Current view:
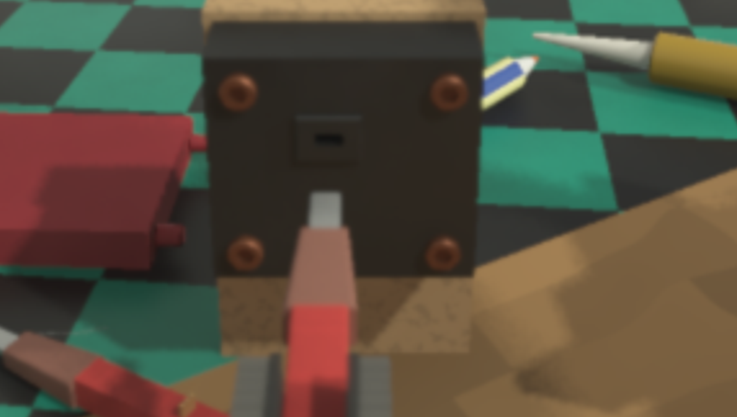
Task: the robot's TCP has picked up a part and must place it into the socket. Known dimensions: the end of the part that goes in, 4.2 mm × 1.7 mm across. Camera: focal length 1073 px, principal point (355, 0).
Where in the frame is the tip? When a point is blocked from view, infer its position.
(325, 198)

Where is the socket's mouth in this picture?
(328, 140)

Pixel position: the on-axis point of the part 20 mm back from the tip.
(321, 287)

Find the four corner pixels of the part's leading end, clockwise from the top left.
(311, 193), (340, 193), (340, 203), (311, 203)

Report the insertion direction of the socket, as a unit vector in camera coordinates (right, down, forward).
[0.00, -0.38, 0.93]

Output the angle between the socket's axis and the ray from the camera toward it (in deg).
30

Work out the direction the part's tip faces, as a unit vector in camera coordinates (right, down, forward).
[0.00, -0.38, 0.93]

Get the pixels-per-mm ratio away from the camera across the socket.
5.7

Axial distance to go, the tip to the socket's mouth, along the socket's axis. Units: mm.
16.5 mm

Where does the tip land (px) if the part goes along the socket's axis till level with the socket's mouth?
(328, 140)

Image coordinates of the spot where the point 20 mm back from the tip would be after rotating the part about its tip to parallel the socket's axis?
(321, 287)

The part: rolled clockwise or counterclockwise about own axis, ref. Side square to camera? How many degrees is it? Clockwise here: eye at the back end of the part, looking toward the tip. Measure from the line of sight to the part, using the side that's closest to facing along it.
3 deg counterclockwise

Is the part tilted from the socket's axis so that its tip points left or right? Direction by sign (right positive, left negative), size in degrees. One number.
0
